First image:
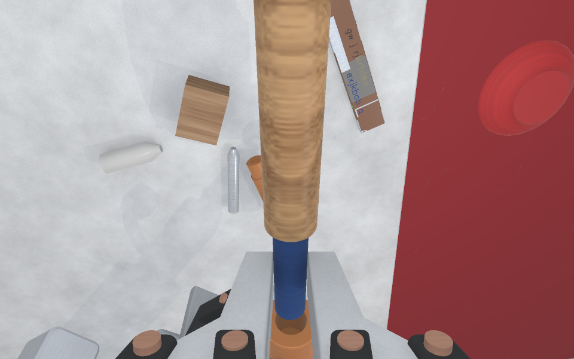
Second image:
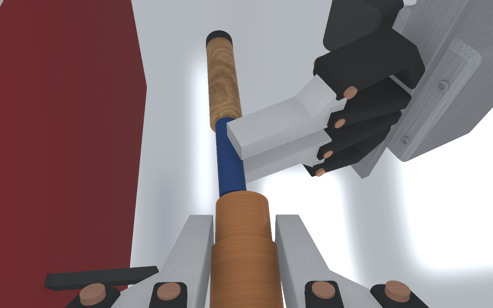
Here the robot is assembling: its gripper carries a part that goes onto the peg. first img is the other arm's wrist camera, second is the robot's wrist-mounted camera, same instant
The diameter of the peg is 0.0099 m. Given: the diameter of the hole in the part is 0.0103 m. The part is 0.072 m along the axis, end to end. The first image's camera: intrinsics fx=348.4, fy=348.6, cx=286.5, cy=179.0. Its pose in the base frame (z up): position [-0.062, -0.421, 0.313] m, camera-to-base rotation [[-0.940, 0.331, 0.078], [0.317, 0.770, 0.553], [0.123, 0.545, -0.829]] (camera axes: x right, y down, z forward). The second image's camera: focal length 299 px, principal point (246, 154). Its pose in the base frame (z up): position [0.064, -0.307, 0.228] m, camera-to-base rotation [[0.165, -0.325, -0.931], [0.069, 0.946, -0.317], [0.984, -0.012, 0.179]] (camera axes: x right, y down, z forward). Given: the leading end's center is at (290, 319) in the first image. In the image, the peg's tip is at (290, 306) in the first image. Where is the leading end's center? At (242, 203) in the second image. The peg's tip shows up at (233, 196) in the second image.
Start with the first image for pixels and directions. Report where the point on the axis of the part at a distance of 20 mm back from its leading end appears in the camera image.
(289, 350)
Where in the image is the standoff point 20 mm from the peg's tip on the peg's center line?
(289, 341)
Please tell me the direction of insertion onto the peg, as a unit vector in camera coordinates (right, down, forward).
[0.00, -0.83, -0.56]
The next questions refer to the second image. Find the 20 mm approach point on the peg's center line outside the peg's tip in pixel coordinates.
(238, 252)
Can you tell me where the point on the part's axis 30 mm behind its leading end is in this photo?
(246, 296)
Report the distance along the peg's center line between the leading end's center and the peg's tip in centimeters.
0.29 cm
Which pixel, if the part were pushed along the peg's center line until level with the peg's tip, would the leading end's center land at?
(241, 196)
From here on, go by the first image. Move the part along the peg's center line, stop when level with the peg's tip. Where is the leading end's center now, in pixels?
(291, 314)
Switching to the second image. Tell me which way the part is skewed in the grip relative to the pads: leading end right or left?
left
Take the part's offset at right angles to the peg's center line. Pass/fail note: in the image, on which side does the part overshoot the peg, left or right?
Right
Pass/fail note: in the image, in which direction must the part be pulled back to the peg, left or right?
Left
